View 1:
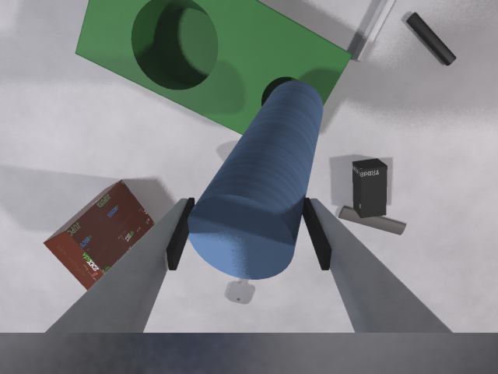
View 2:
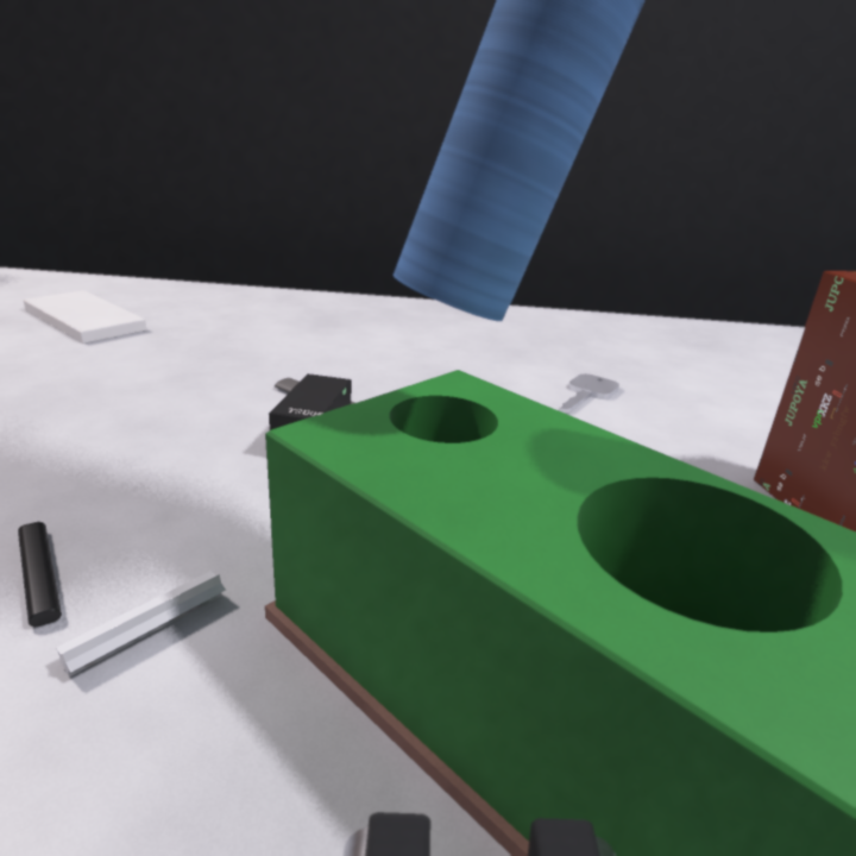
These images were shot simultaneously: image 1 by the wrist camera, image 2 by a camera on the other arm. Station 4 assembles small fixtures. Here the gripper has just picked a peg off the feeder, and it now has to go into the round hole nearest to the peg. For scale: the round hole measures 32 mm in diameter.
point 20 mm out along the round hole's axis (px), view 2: [449, 353]
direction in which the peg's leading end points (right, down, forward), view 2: [-0.37, 0.87, 0.32]

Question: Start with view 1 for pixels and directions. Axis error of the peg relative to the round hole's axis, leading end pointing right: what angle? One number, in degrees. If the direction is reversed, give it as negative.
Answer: 15

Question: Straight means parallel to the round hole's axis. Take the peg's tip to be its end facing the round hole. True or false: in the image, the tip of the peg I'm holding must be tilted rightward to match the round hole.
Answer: False

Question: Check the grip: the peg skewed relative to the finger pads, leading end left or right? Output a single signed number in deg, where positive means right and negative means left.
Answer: 15
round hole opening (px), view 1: [285, 102]
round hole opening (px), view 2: [443, 417]
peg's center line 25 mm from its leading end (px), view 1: [287, 126]
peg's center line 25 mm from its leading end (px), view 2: [486, 205]

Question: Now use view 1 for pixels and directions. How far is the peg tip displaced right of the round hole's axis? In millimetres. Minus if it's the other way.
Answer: 1.3
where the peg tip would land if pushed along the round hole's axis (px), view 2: [439, 416]
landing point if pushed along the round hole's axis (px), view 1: [287, 102]
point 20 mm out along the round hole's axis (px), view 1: [288, 105]
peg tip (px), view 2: [448, 297]

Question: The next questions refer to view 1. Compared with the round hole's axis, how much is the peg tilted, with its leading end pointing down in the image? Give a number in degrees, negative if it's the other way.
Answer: -12

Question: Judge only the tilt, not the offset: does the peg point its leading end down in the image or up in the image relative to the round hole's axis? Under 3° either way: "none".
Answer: up
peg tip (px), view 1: [294, 109]

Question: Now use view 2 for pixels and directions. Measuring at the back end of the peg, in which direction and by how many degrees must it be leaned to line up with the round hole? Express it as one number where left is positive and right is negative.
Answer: +18°

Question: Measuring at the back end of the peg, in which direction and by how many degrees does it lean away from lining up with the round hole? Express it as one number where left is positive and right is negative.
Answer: -18°

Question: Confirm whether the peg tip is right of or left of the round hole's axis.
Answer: left

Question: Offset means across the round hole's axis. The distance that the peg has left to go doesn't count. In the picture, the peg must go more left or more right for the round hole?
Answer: More right

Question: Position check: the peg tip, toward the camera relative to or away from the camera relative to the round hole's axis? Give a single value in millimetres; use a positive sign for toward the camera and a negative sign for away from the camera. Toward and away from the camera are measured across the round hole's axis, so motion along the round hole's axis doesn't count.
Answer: -0.3
